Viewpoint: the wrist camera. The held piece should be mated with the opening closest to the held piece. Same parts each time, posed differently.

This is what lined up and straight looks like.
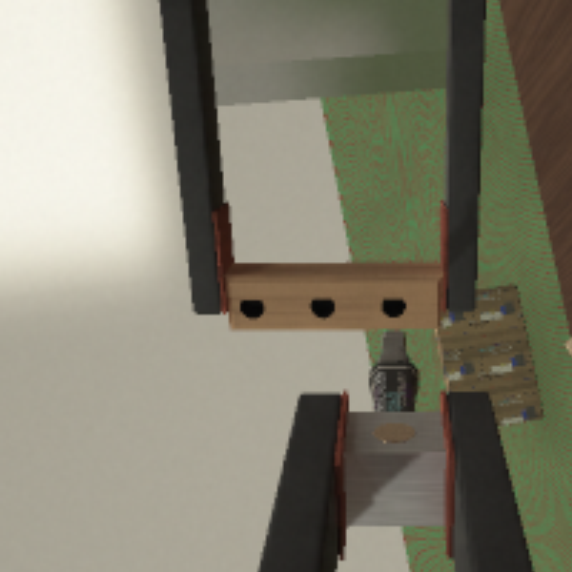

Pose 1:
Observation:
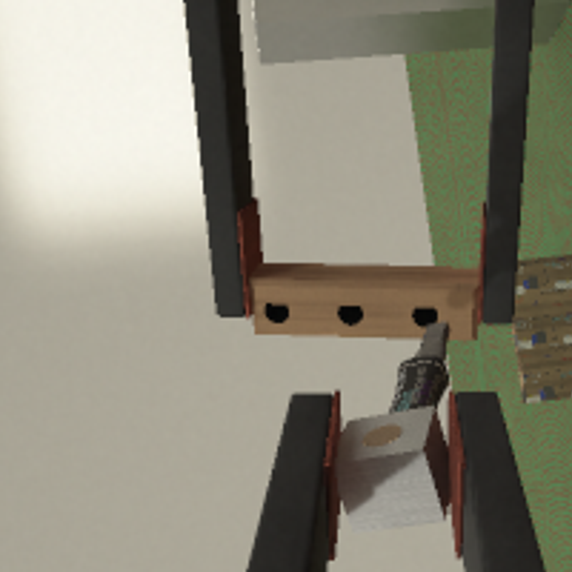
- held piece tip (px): (439, 327)

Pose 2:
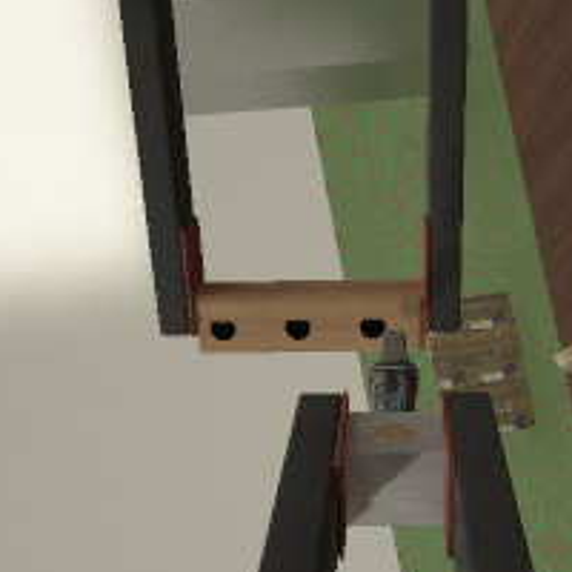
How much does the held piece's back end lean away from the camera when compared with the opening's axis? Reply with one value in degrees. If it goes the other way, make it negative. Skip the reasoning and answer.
0.5
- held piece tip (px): (393, 335)

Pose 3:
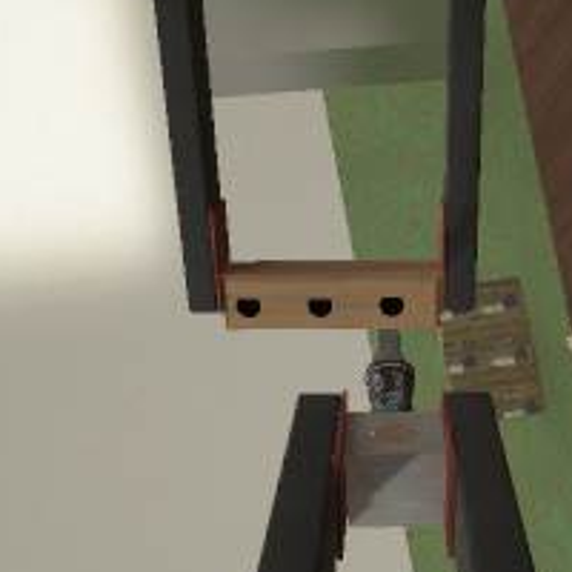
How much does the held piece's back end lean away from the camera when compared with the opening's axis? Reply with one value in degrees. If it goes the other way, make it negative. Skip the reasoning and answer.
-0.1
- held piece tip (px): (387, 333)

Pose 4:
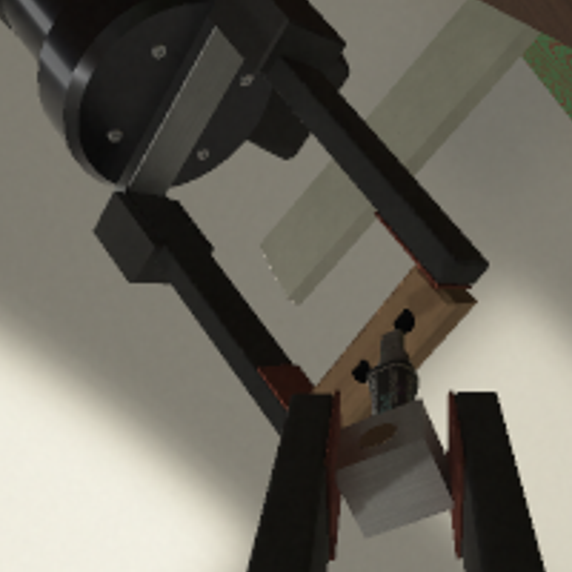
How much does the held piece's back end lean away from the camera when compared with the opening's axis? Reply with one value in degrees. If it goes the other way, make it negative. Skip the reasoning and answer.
-28.5
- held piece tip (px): (392, 335)

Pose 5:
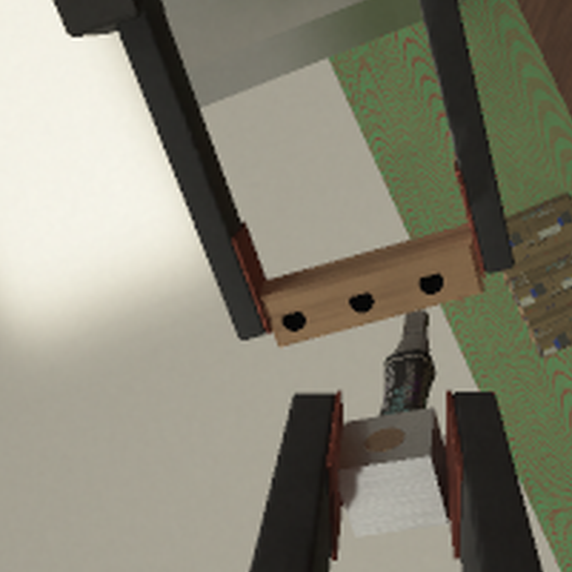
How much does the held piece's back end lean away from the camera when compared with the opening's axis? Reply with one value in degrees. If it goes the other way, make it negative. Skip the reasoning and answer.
1.0
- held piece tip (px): (417, 315)
